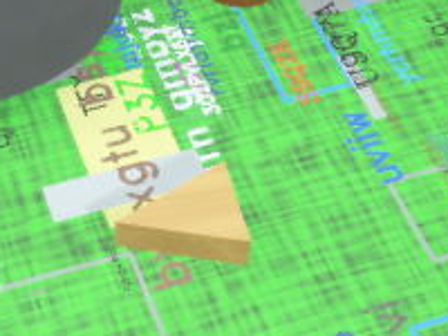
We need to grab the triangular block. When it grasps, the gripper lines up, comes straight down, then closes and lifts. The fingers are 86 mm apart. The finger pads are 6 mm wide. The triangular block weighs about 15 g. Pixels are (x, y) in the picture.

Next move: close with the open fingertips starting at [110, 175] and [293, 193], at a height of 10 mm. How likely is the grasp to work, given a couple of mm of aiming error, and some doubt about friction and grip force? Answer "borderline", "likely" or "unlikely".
borderline
